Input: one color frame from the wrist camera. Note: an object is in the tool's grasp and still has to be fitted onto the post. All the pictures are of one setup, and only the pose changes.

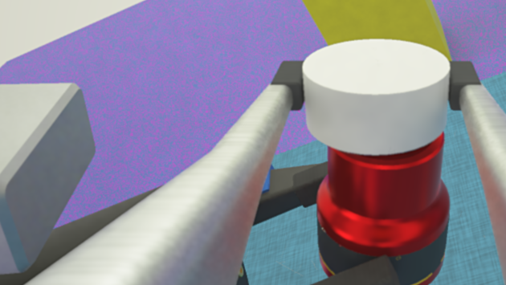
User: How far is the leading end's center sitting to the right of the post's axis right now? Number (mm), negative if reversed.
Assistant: -2.7
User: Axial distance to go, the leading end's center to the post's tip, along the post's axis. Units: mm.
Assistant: 4.5 mm

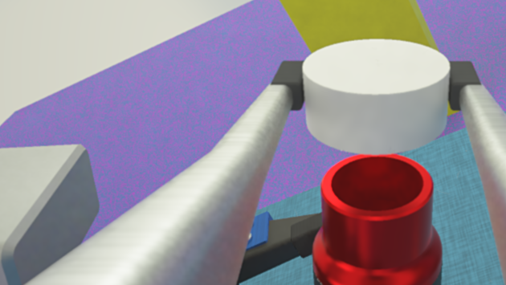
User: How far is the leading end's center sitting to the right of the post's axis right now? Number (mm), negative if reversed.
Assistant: 0.0
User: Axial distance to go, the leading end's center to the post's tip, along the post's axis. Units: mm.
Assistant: 21.5 mm

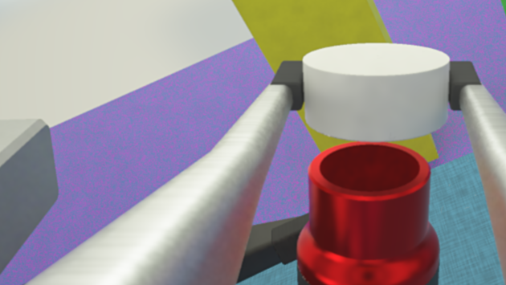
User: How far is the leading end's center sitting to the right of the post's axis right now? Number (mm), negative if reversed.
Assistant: +1.7
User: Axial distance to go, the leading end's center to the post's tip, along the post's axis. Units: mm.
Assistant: 12.8 mm

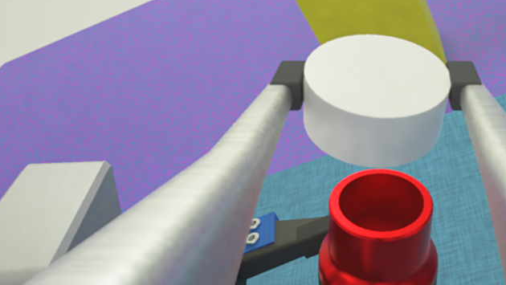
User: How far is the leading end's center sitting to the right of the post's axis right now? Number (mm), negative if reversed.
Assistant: -3.6
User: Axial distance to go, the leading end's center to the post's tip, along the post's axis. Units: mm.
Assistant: 32.6 mm

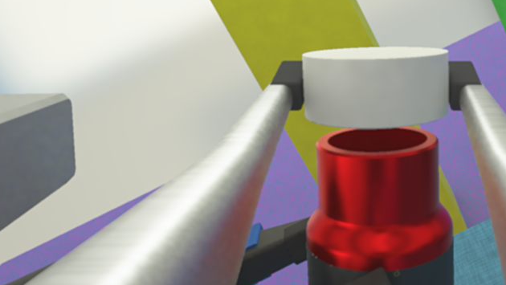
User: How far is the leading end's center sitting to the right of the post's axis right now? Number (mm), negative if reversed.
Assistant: +0.1
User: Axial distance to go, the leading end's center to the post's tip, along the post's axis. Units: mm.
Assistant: 7.3 mm

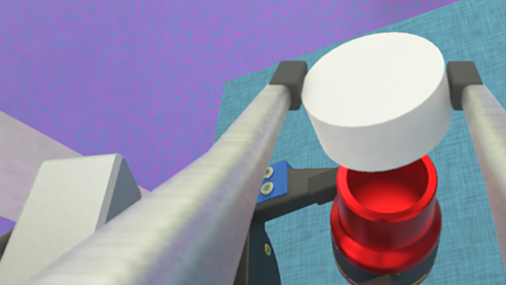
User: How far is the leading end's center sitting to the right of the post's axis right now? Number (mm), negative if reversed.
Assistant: -1.2
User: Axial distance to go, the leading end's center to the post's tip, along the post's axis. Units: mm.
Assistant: 30.7 mm

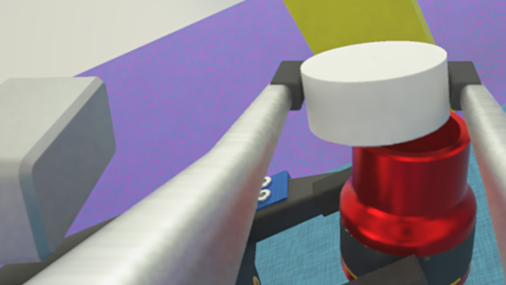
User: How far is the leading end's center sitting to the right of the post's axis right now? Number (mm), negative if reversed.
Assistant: -9.1
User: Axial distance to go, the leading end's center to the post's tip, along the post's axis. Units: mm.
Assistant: 3.1 mm

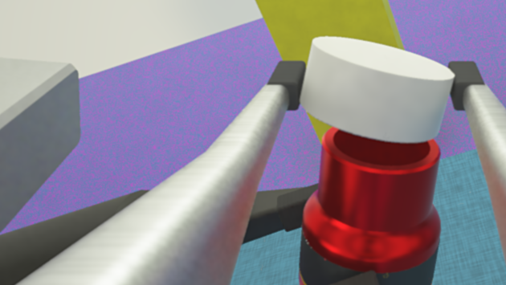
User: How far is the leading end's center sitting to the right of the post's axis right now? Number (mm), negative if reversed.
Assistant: -4.3
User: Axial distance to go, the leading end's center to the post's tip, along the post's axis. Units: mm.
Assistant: 8.2 mm
